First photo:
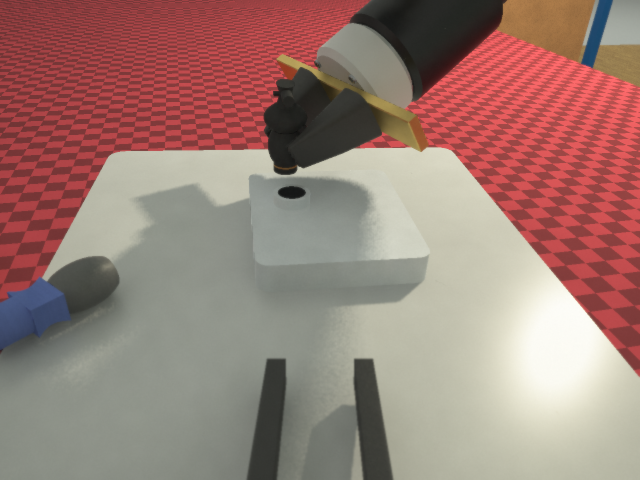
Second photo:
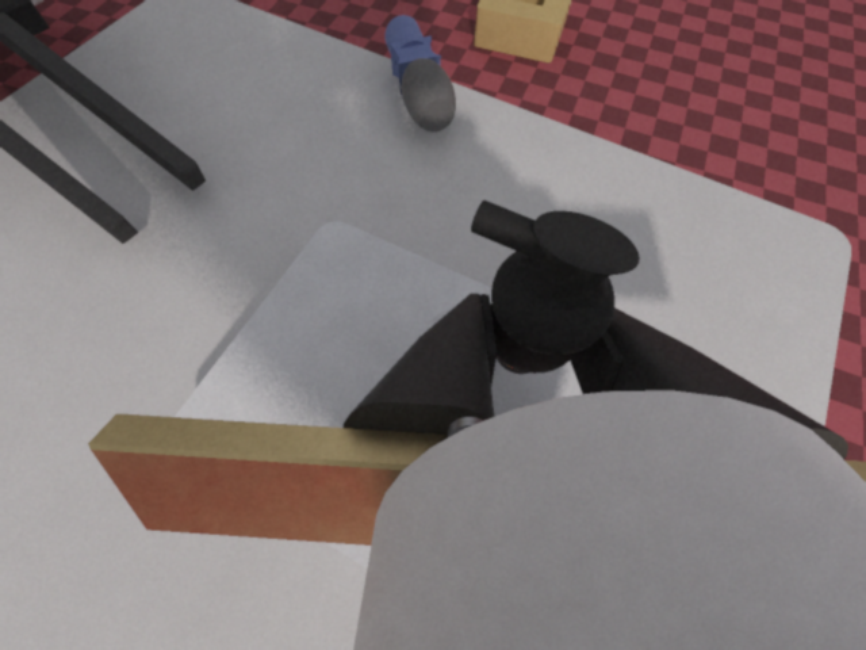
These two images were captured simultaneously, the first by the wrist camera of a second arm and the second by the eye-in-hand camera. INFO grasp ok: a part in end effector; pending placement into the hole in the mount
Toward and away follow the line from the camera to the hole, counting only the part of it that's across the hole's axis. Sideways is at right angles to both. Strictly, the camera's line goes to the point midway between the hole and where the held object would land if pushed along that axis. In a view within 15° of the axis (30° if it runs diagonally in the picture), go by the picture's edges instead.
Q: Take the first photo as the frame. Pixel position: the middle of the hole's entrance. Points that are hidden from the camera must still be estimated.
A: (291, 192)
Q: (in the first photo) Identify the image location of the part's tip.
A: (285, 170)
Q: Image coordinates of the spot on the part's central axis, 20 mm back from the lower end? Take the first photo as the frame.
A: (285, 136)
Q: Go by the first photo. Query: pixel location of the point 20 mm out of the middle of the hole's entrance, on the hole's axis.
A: (292, 158)
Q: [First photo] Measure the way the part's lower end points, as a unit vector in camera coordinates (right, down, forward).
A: [-0.03, 0.85, 0.53]
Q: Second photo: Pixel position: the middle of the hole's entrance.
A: (460, 339)
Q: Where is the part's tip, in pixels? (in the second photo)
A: (518, 350)
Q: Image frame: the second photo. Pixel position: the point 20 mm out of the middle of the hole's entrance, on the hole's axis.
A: (466, 308)
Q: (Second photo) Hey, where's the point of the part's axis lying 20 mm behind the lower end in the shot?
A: (537, 319)
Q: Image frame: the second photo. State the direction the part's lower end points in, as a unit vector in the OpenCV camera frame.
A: [-0.01, 0.40, 0.92]
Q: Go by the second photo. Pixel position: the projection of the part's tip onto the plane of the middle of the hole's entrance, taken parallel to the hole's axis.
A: (514, 357)
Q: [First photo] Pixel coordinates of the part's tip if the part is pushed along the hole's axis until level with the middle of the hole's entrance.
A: (285, 179)
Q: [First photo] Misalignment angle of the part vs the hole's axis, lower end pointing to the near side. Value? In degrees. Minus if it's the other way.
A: 0
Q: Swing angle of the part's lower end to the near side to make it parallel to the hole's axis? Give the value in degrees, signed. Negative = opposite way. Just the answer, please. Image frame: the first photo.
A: 0
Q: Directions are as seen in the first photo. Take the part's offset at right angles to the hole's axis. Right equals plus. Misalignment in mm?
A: -4 mm
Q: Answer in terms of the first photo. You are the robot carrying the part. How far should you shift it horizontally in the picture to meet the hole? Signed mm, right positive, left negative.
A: +4 mm
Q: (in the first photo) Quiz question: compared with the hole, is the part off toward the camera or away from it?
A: Away from it
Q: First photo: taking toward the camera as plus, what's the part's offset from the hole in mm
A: -15 mm
